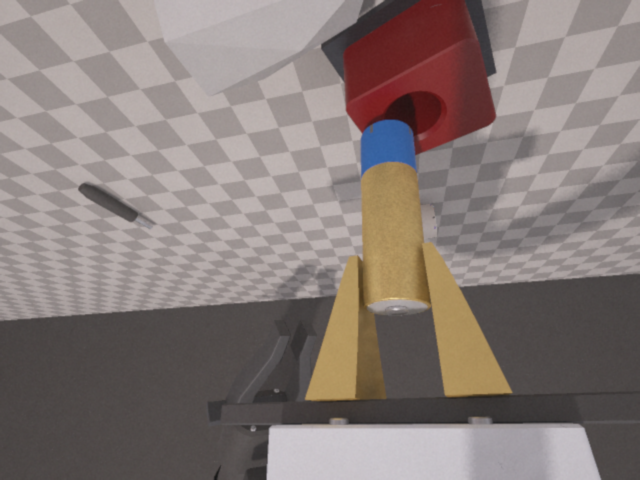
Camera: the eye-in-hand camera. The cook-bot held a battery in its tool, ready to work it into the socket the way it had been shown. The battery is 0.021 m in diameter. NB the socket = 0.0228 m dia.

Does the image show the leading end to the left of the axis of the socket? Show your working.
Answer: Leading end at [386, 139], socket at [412, 118]
Gap along the axis ≈ 7.2 mm
Pushed straight in, it lands at [384, 126]
Its miss has a component of 29.0 px to the left
Scale that way ≈ 2.54 px/mm
Offset = 29.0 / 2.54 = 11.4 mm
Final answer: Yes
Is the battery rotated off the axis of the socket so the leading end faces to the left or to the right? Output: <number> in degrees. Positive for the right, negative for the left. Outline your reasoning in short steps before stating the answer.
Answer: Leading end at [386, 139]
50 mm back along its center line: [393, 251]
If it were straight, that would be at [398, 249]
The difference has a component of 6.1 px to the left
At about 3.0 px/mm, that's 6.1 / 3.0 = 2.0 mm
Its tail end leans asin(2.0 / 50) = 2° that way, so its leading end points to the right
Final answer: 2
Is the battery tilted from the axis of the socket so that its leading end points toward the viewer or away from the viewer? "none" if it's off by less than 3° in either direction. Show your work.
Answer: Leading end at [386, 139]
50 mm back along its center line: [393, 251]
If it were straight, that would be at [398, 249]
The difference has a component of 1.2 px away from the viewer
At about 1.28 px/mm, that's 1.2 / 1.28 = 0.9 mm
Its tail end leans asin(0.9 / 50) = 1° that way, so its leading end points toward the viewer
Final answer: none
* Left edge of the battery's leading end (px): [360, 144]
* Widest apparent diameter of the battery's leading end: 53 px
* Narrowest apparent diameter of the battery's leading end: 37 px
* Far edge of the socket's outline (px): [414, 138]
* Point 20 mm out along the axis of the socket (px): [419, 157]
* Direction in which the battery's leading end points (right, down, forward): [0.03, -0.91, 0.41]
